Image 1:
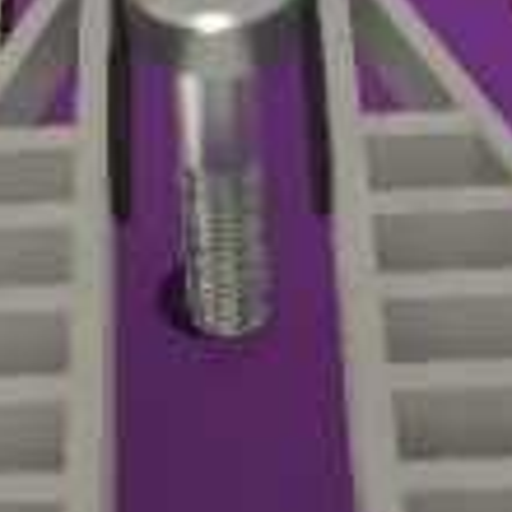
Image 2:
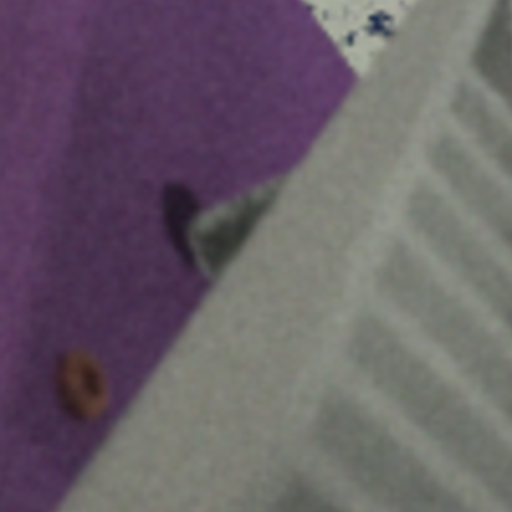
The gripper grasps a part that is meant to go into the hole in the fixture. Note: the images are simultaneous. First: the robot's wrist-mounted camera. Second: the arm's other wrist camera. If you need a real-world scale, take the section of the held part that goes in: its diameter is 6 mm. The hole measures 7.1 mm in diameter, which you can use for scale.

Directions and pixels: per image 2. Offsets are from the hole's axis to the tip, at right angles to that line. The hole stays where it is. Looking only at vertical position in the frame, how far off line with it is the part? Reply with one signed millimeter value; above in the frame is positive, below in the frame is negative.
-2.5 mm
